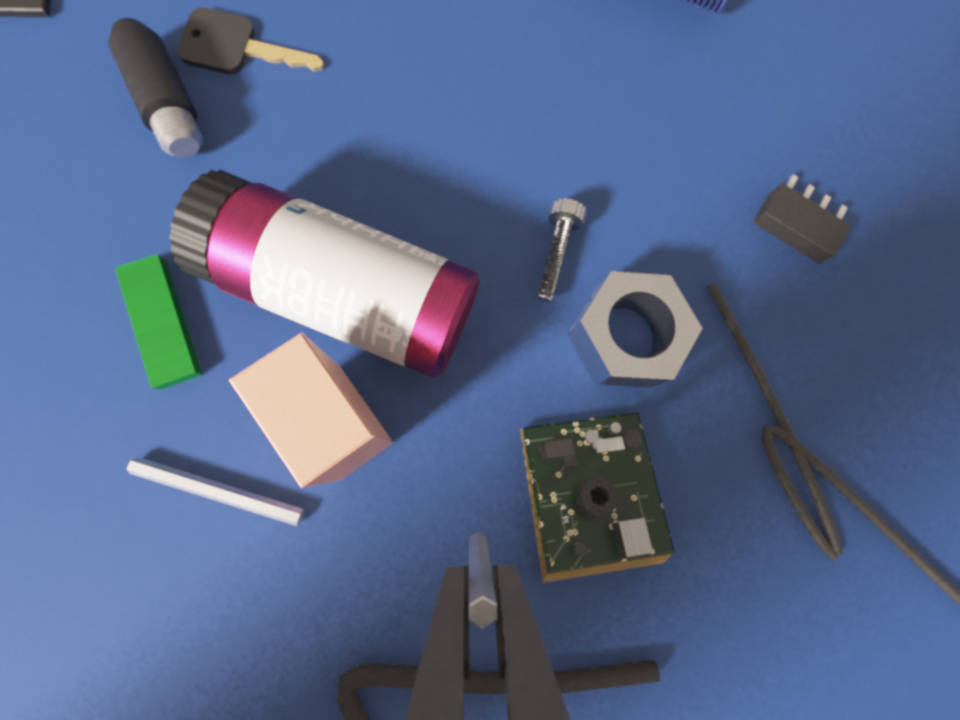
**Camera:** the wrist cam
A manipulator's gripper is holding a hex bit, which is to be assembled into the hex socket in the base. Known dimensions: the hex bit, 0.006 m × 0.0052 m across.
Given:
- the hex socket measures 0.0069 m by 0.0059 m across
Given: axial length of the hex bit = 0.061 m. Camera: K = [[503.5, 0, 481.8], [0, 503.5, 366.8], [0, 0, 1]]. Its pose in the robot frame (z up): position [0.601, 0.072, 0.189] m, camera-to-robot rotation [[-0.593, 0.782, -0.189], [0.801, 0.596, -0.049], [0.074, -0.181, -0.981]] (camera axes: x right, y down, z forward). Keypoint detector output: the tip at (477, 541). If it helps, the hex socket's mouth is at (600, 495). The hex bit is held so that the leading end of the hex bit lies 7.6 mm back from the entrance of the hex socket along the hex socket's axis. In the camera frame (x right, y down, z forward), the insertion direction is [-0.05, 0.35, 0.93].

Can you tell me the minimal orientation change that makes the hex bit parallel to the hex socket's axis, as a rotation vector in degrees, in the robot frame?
[7, -12, -1]
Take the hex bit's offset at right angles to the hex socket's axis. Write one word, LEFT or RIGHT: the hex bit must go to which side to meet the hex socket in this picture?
RIGHT
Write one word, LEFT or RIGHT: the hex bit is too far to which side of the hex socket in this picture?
LEFT
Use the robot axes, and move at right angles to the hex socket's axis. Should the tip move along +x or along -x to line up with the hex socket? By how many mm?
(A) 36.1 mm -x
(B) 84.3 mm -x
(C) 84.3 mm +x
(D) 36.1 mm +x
A
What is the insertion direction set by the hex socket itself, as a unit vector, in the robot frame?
[0.13, 0.12, -0.98]
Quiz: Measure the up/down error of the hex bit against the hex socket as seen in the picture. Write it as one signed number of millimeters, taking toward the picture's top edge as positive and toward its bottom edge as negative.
-14.8 mm
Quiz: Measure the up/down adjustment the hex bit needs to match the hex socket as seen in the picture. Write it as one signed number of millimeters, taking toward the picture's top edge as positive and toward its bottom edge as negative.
+14.8 mm
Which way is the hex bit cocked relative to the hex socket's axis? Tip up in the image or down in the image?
up
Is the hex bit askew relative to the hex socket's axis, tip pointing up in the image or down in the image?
up
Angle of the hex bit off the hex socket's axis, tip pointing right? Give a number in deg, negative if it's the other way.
1
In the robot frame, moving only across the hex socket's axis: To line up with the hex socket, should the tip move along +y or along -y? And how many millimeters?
+y, 25.0 mm
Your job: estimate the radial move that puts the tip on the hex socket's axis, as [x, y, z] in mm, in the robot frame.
[-36.1, 25.0, -1.5]
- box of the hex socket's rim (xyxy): [590, 485, 609, 505]
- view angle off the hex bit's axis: 12 degrees
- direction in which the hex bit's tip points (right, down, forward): [-0.03, 0.12, 0.99]
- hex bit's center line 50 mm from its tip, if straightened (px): (487, 534)
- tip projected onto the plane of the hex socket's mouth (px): (476, 542)
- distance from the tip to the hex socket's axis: 43.9 mm
